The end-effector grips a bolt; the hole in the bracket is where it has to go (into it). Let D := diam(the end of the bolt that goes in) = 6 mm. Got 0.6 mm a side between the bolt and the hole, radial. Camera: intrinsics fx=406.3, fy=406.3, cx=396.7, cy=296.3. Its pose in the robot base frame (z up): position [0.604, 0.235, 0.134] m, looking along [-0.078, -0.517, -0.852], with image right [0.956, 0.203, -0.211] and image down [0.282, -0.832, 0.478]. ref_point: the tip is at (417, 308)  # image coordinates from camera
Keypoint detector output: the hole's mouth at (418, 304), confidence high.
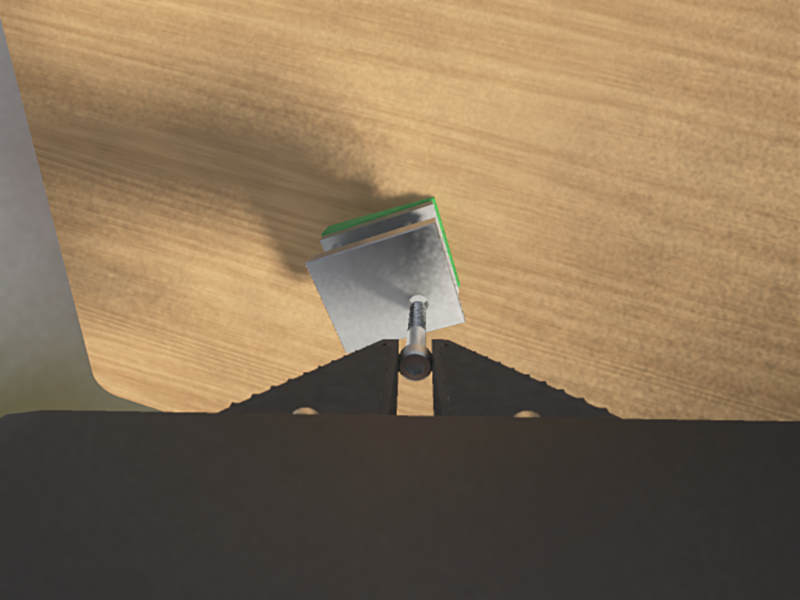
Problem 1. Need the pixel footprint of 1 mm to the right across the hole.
2.8

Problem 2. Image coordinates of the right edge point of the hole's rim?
(428, 304)

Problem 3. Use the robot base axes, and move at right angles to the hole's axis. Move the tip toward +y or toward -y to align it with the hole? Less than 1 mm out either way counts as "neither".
neither

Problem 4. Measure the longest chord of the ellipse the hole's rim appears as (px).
20

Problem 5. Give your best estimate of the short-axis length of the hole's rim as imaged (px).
18

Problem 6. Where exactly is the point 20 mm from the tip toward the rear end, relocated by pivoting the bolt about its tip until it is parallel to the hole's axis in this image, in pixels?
(418, 337)

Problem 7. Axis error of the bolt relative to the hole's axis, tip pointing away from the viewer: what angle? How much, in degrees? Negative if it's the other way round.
5

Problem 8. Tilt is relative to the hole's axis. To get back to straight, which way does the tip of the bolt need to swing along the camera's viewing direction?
Toward the camera

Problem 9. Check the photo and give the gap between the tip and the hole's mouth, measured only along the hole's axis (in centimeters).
0.2

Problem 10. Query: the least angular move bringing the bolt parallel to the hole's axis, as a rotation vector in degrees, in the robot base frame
[5, 3, -1]

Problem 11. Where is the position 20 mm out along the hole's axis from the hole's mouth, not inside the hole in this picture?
(418, 333)

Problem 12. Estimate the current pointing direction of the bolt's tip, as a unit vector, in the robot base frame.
[-0.11, -0.17, -0.98]

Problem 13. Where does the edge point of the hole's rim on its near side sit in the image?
(418, 295)

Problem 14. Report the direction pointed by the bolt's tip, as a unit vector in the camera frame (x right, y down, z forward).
[0.07, -0.35, 0.93]

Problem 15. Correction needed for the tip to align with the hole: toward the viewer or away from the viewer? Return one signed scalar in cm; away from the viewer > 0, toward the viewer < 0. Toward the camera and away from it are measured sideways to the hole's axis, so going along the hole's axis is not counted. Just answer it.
-0.1

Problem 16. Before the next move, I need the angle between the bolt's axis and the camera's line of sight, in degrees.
22

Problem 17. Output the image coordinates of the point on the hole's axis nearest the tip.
(418, 306)

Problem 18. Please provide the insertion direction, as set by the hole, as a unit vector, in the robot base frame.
[-0.15, -0.09, -0.98]

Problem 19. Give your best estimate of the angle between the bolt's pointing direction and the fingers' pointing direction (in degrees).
5

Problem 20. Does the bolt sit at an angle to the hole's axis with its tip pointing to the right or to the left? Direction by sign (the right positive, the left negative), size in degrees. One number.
1

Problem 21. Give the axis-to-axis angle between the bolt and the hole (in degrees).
5
